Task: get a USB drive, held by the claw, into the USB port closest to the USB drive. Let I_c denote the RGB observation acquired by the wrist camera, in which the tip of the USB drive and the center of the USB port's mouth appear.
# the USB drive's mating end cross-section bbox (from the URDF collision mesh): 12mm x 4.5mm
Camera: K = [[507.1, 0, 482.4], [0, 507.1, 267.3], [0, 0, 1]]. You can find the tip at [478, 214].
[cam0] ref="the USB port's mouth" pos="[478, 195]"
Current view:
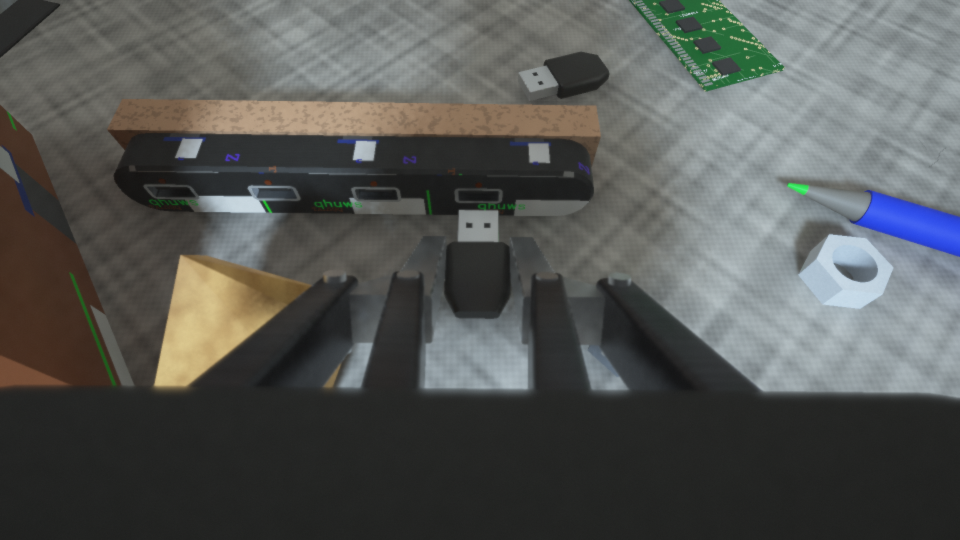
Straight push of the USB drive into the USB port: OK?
Yes. It's lined up and straight, so push it straight in.
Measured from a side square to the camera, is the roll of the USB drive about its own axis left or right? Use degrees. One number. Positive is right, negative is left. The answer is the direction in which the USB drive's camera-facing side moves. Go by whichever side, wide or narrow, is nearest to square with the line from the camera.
0
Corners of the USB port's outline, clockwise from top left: [457, 190], [499, 190], [498, 201], [458, 200]
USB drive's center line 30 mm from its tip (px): [477, 303]
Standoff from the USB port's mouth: 7.1 mm
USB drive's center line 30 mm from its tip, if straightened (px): [477, 303]
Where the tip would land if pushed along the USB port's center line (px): [478, 195]
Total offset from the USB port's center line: 0.2 mm
